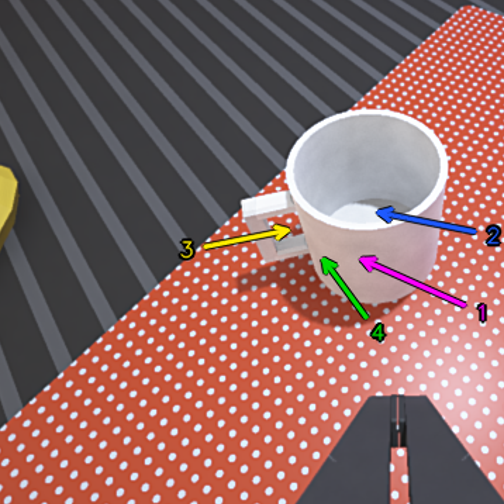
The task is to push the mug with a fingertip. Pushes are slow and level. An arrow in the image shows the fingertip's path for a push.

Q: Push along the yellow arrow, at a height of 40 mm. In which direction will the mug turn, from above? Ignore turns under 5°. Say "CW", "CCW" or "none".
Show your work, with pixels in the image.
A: The push goes from [205, 246] to [287, 230].
In the image, it goes mostly right.
The center of mass is at [362, 219]. Projected to the push's height, it's at [362, 213].
The push's line passes through the center of mass.
Pushing right, through the center of mass, slides it with almost no turn.
Answer: none
